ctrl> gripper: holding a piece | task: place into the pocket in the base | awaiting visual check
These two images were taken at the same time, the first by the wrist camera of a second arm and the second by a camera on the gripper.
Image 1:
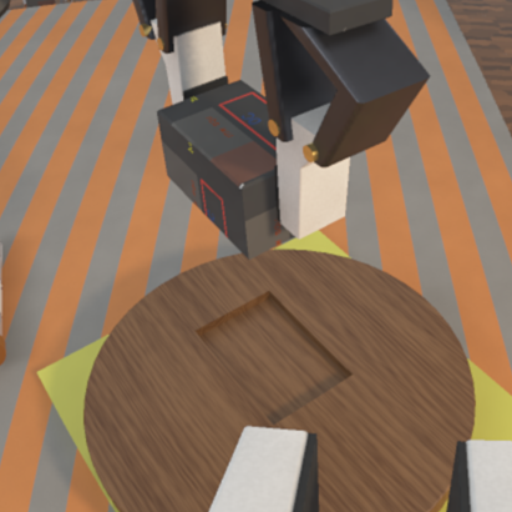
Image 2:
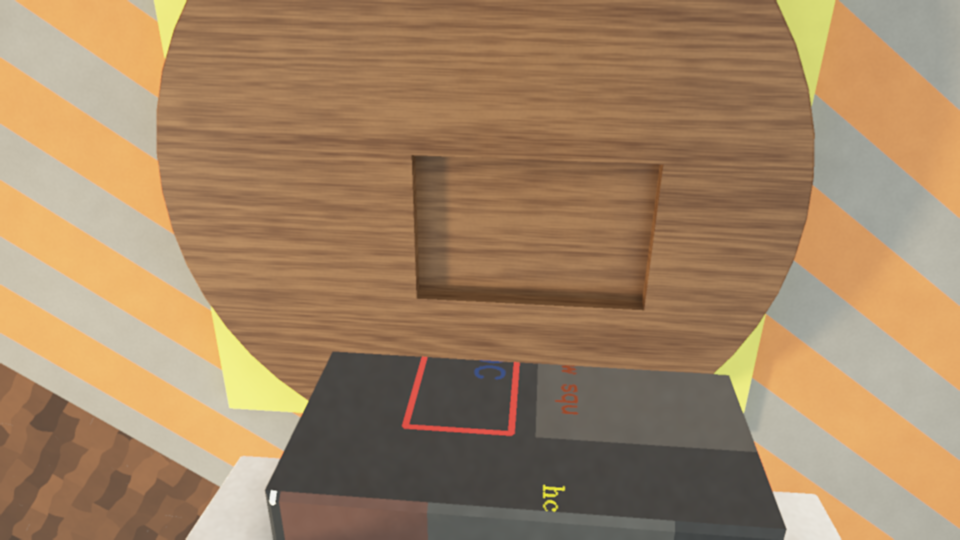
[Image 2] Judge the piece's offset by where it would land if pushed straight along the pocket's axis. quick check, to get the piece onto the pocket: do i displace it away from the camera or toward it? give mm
away from the camera, 3.4 mm
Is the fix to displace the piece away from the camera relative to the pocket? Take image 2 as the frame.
Yes
